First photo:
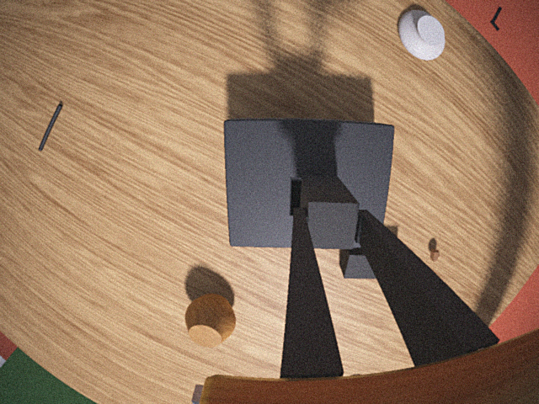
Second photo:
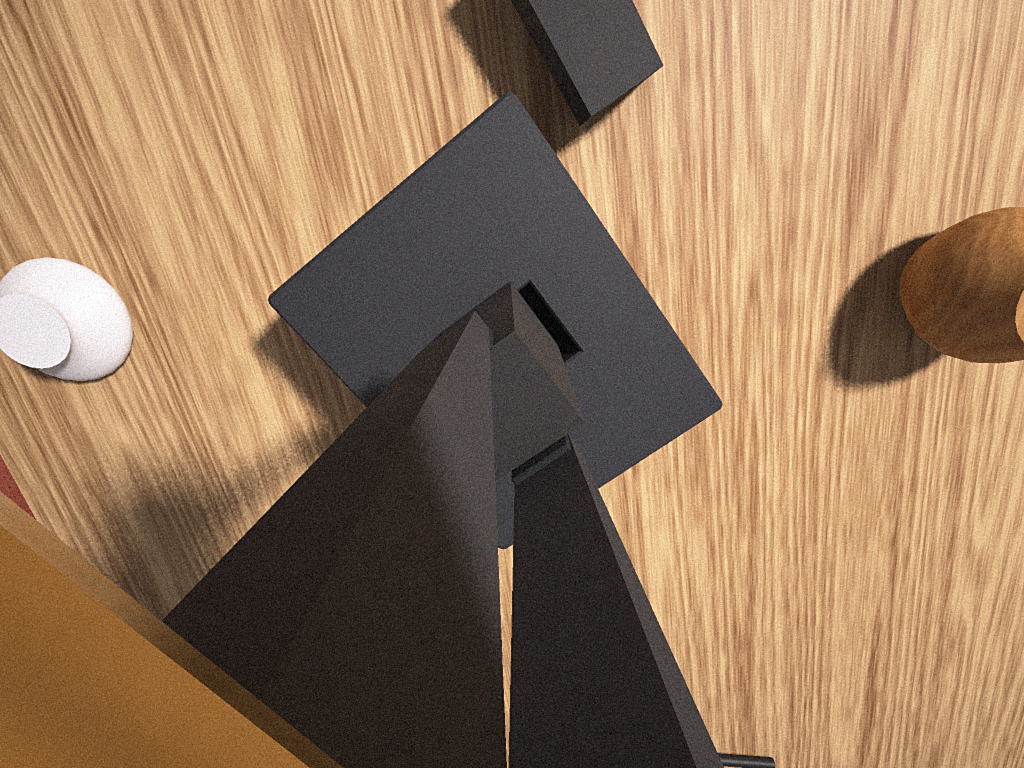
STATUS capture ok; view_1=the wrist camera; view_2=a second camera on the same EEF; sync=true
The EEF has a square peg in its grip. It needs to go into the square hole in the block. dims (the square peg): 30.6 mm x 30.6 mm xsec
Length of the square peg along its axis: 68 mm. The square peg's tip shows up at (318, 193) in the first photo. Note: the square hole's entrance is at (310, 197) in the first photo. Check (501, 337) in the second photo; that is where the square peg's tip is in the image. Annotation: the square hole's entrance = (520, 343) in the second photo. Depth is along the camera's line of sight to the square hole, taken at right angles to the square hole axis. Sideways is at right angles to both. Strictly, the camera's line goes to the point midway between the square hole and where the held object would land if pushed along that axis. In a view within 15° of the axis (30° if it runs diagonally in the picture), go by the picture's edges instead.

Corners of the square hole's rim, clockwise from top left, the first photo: (291, 177), (330, 178), (328, 215), (290, 214)
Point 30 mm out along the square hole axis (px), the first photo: (314, 209)
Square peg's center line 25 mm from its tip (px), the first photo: (322, 203)
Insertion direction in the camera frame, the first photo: [0.04, -0.33, 0.94]
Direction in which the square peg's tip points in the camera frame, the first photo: [0.06, -0.32, 0.95]
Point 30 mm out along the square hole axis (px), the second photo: (523, 368)
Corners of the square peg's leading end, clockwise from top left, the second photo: (444, 329), (510, 280), (558, 345), (493, 390)
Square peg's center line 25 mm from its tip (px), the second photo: (501, 358)
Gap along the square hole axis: 2.2 mm
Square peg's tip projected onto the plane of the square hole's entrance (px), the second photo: (501, 336)
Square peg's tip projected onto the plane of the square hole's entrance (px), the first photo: (318, 192)
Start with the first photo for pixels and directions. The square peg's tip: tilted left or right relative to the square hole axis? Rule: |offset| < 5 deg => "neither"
neither
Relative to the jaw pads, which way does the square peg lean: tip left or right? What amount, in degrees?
1 deg right
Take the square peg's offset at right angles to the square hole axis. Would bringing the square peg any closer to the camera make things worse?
Yes
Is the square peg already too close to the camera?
Yes
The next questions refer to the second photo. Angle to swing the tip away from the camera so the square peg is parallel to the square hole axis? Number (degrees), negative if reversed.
1
